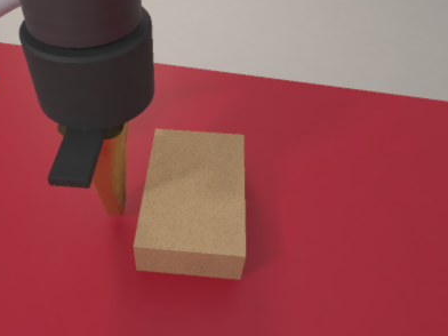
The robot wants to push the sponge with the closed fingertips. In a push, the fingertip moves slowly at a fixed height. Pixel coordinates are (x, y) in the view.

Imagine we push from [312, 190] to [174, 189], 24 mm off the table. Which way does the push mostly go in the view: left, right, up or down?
left

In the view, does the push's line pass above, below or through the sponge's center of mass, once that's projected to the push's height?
Through it

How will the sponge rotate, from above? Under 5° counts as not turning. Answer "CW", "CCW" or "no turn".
no turn
